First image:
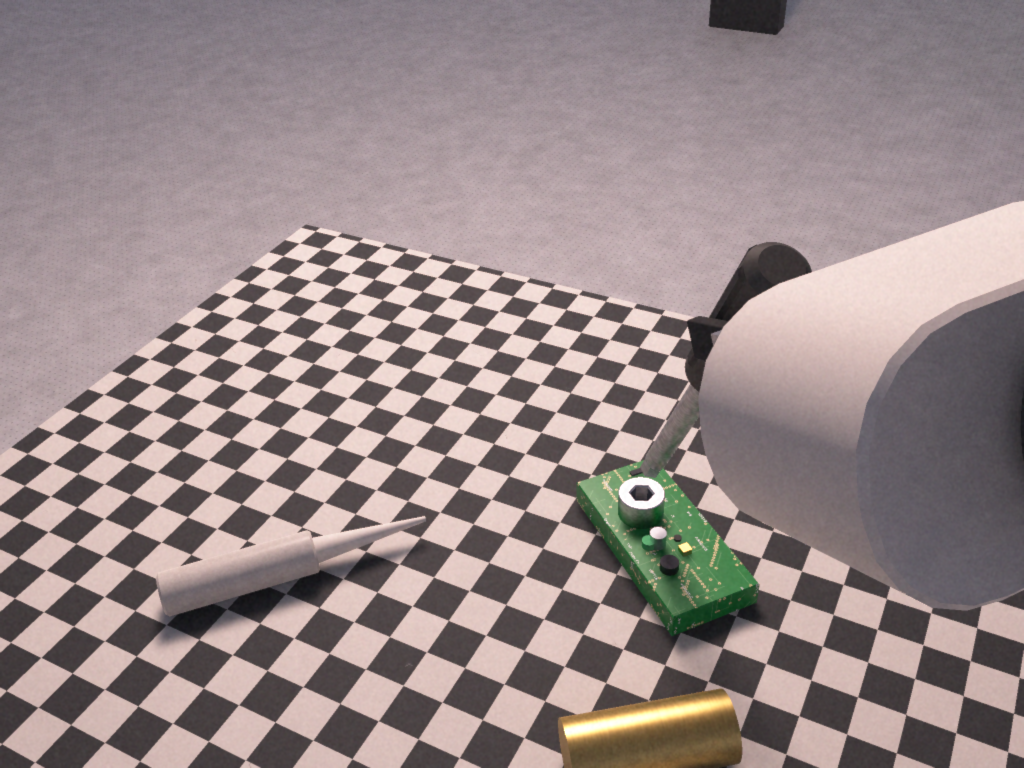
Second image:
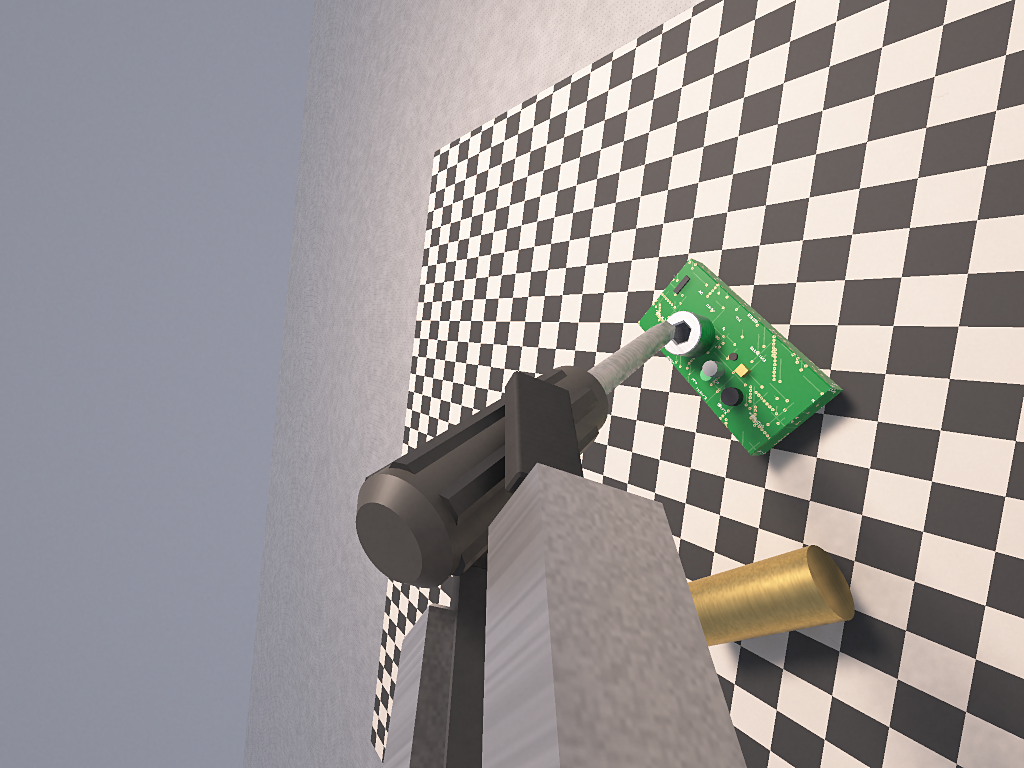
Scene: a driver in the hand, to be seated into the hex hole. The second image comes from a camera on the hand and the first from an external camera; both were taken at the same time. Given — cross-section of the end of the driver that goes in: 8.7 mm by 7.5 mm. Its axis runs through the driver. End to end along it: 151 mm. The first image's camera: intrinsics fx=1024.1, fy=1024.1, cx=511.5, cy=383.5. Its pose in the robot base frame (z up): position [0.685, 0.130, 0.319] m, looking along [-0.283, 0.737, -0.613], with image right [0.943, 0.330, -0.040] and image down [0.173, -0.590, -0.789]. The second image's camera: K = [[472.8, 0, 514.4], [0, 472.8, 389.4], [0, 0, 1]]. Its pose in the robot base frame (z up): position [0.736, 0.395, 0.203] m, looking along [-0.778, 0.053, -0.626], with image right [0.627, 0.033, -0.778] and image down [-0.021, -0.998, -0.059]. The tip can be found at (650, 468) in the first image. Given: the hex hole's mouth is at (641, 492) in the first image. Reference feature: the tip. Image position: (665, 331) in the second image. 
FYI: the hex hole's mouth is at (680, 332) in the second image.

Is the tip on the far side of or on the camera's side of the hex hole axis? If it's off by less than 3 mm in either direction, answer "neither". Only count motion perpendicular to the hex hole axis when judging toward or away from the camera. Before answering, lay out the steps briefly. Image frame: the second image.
The second image: tip at (665, 331), hex hole at (680, 332)
The first image: tip at (650, 468), hex hole at (641, 492)
Let g be the gap along the axis, d the offset away from the second image's camera, and s the offset downward in the second image
s ≈ 0.6 mm
In the second image it looks 5.6 mm out along the axis: 0.55 g + 0.84 d = 5.6
In the first image it looks 2.9 mm across the axis (right is positive): -0.87 d - 0.5 s = 2.9
Solving: g = 15.8 mm, d = -3.7 mm
Answer: camera's side
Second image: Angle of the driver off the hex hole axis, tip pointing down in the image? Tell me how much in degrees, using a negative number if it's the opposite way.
-15
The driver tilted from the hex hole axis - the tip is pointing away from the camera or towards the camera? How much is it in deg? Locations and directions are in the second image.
away, 23 degrees
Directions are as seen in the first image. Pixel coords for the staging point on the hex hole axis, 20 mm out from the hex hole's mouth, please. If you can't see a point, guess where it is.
(643, 456)
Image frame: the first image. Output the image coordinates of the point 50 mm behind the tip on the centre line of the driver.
(683, 418)
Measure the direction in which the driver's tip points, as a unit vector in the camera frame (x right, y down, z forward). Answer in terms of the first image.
[-0.11, 0.44, 0.89]
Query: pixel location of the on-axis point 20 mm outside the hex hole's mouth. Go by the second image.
(652, 326)
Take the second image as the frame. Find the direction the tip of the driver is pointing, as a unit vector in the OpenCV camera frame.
[0.52, -0.30, 0.80]
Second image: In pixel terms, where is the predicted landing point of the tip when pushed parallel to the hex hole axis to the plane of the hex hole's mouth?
(687, 336)
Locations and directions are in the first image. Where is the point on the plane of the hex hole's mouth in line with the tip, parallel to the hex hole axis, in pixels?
(648, 497)
